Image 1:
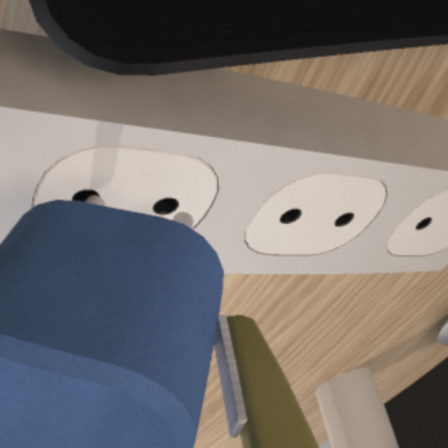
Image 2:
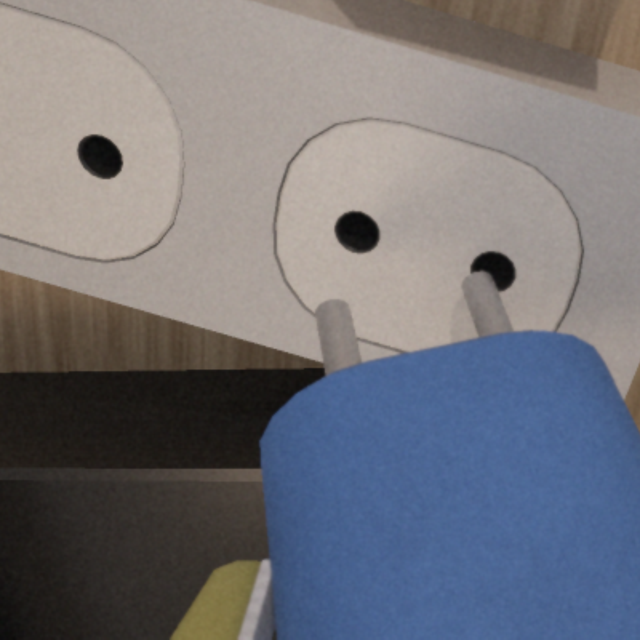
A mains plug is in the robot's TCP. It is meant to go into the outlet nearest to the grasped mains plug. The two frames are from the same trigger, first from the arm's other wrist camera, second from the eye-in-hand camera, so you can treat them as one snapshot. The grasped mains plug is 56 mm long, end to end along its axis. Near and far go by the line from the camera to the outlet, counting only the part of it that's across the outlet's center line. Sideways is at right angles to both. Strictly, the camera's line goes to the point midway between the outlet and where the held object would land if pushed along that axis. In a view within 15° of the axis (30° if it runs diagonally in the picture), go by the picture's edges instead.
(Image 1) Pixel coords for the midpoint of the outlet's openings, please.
(126, 202)

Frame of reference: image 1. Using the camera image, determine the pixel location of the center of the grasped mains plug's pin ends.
(139, 211)

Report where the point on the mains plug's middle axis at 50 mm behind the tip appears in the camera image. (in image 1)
(59, 388)

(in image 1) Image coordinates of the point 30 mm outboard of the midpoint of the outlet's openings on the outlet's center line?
(150, 321)

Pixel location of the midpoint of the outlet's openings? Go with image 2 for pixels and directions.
(425, 252)

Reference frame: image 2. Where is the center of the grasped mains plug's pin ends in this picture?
(405, 294)

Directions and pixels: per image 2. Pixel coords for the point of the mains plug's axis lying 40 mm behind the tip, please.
(489, 583)

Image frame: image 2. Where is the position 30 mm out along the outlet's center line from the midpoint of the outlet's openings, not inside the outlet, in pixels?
(364, 376)

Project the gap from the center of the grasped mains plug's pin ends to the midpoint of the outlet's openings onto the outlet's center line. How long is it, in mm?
6 mm

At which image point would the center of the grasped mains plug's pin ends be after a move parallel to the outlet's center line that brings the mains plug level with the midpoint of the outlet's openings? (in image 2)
(414, 275)

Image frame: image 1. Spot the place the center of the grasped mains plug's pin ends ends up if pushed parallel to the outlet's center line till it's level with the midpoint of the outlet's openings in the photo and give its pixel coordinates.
(135, 191)

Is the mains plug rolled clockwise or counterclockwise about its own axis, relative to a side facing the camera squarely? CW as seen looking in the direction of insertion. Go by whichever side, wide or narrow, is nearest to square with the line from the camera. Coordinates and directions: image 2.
Clockwise

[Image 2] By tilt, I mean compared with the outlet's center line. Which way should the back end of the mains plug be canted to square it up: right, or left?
It should be canted left.

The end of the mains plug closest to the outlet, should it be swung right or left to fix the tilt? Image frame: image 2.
It should be swung right.

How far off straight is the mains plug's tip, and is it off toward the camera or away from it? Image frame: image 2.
7°, toward the camera

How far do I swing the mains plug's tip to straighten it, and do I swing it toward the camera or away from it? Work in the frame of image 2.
7°, away from the camera

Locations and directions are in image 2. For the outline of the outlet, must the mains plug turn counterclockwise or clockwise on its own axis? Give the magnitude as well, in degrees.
Clockwise, 15°

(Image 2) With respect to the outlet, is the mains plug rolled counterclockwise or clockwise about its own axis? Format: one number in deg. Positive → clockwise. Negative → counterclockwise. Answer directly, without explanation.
-15

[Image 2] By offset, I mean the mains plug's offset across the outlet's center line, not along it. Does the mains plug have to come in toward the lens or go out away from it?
in

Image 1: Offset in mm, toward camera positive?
3 mm

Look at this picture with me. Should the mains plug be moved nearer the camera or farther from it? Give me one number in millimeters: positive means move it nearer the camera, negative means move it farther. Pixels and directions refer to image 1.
-3 mm

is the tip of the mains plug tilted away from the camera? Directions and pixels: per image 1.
yes

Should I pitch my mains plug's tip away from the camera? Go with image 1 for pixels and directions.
No.

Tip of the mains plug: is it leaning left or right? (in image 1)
Right.

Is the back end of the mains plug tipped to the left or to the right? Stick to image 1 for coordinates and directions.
left
